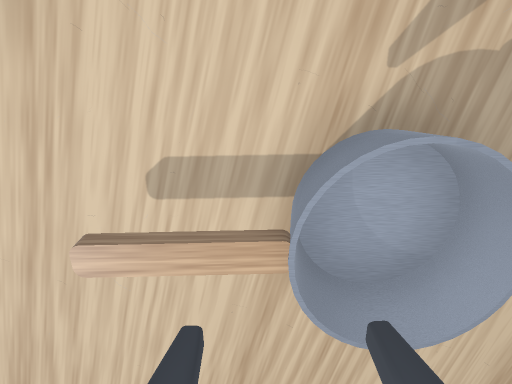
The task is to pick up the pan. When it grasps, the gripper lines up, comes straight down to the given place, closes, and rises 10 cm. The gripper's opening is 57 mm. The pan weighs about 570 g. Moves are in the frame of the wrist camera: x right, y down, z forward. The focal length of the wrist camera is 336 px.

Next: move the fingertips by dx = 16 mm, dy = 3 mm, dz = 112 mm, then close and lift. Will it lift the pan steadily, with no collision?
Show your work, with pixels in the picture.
Open fingertips: (252, 269) and (336, 267)
Their height above the table: 31 mm
Way in: clear.
The fingers overlap it by 30 mm from their tips.
Width at the pads: 11 mm
Once gripped, the pads press on it about 20° from head-on.
Weight: about 570 g
Center of mass: (375, 228), 59 mm horizontally from the middle of where it's gripped
That's more twist than the pads can resist.
Answer: No.

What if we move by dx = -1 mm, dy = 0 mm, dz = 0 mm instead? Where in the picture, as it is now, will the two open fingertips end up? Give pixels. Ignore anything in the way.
(199, 335) and (362, 331)

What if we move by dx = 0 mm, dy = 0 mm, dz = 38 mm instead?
(216, 300) and (339, 298)

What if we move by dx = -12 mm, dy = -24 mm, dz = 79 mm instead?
(204, 237) and (301, 235)

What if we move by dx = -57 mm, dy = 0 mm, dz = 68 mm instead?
(118, 283) and (222, 281)

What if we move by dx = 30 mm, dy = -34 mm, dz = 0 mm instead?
(288, 238) and (451, 234)

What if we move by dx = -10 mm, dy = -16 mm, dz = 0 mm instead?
(174, 289) and (338, 285)

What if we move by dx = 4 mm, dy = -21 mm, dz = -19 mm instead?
(206, 293) and (401, 288)

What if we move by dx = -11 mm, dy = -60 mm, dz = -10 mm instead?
(163, 161) and (341, 157)
